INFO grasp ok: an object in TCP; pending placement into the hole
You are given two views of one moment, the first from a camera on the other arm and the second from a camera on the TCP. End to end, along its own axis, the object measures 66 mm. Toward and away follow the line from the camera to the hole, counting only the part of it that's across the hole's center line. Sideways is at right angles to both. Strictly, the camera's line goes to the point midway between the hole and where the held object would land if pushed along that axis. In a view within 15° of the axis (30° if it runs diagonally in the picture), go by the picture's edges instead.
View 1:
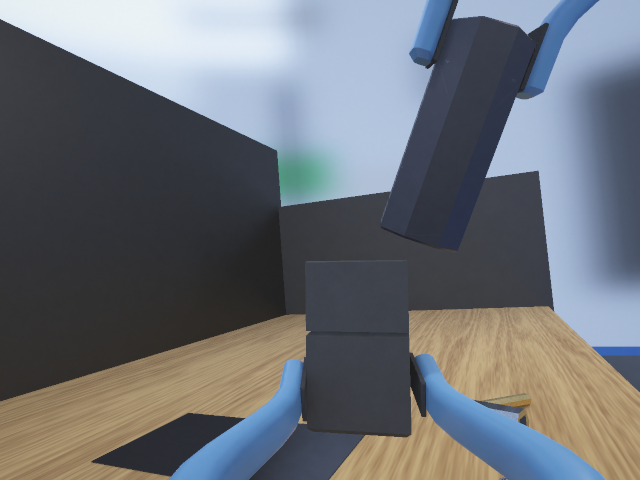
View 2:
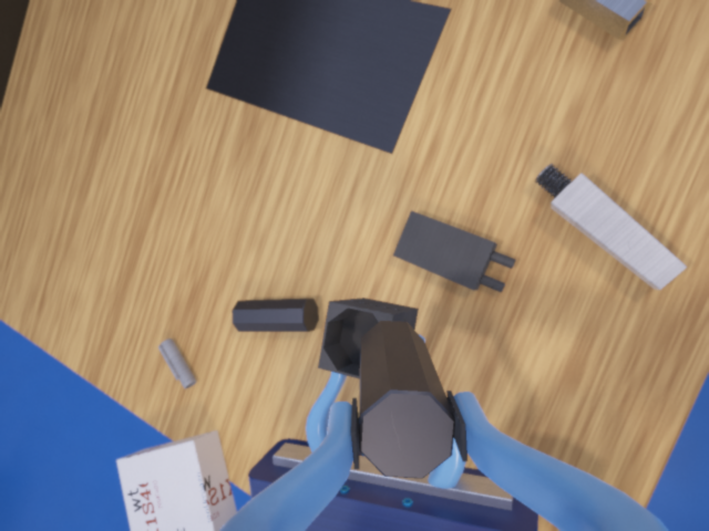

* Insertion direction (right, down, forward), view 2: [0.34, 0.03, 0.94]
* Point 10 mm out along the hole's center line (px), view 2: (346, 345)
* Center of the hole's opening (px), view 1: (359, 260)
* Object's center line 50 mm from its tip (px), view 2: (402, 408)
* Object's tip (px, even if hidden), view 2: (391, 350)
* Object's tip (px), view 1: (416, 238)
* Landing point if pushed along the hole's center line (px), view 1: (416, 259)
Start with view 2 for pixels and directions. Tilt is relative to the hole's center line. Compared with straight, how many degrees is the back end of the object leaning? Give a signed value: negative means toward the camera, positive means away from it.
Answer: -12.4°
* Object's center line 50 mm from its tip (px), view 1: (470, 88)
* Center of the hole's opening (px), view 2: (354, 342)
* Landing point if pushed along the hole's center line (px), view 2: (396, 348)
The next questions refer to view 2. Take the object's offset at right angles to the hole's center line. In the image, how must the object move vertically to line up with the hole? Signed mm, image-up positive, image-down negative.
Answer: +9.4 mm
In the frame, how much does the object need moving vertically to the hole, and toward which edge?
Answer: 9.4 mm, toward the top edge
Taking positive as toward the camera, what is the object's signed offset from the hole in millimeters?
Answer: +16.3 mm
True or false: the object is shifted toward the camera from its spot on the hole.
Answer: True
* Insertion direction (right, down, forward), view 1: [0.01, 1.00, -0.05]
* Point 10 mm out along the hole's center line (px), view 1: (359, 231)
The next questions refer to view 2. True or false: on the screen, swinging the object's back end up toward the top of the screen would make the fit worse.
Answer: False
